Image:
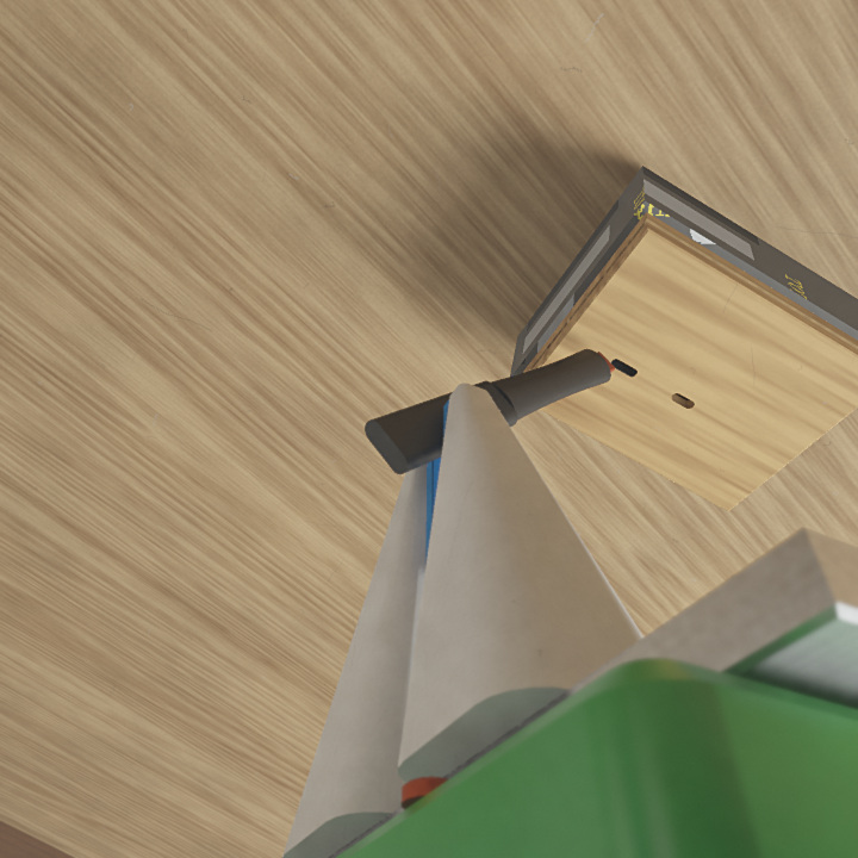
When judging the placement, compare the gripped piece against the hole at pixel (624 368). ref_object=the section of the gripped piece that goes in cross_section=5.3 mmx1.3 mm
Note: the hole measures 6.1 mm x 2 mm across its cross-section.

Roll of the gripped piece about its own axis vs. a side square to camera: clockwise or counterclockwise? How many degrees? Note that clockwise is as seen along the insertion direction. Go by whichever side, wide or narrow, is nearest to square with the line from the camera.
Counterclockwise, 25°
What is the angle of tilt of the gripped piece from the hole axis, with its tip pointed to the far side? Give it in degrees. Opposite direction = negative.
23
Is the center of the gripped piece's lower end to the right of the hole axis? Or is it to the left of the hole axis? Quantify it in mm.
Left, 3.8 mm
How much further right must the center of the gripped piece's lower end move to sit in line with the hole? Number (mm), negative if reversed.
3.8
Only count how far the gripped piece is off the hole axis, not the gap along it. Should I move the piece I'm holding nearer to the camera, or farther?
I should move it farther.
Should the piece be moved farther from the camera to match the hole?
Yes
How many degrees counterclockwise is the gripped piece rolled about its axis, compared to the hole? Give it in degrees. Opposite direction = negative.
-1
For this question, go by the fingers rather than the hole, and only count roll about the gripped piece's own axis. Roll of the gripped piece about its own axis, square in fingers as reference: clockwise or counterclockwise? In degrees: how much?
0°
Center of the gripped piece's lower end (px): [606, 361]
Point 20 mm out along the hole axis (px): [624, 425]
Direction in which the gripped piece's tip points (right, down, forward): [0.64, -0.24, 0.73]
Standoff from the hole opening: 3.5 mm
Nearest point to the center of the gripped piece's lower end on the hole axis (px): [624, 377]
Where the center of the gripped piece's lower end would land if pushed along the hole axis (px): [606, 352]
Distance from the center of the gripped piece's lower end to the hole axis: 5.6 mm
